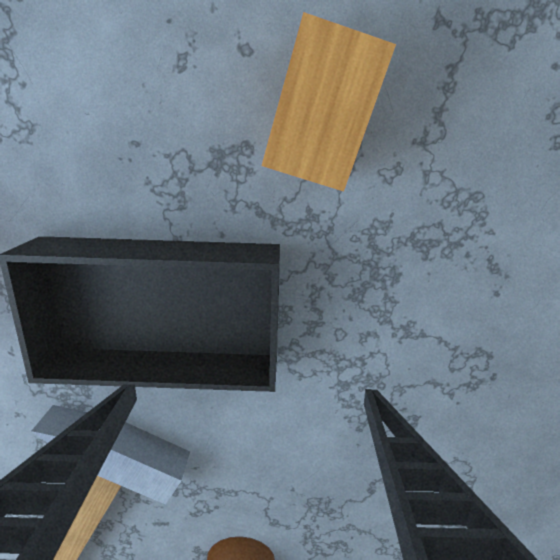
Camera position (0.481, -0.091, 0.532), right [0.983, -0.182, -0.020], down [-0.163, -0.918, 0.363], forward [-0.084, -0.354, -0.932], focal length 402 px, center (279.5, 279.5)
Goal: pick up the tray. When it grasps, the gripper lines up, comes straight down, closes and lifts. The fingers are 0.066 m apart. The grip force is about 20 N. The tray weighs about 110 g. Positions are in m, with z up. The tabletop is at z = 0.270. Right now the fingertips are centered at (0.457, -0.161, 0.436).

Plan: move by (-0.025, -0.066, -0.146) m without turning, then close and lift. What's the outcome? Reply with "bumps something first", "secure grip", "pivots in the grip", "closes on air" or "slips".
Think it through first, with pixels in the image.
Open fingertips: (205, 344) and (301, 346)
Their height above the table: 0.021 m
Way in: clear.
The fingers overlap it by 0.021 m from their tips.
Width at the pads: 0.003 m
Once gripped, the pads press on it head-on.
Weight: about 110 g
Center of mass: (158, 309), 0.084 m horizontally from the middle of where it's gripped
The pads can hold that.
Answer: secure grip

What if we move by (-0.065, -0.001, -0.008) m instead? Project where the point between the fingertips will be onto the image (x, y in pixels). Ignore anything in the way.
(55, 410)

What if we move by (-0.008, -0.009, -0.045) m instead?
(245, 345)
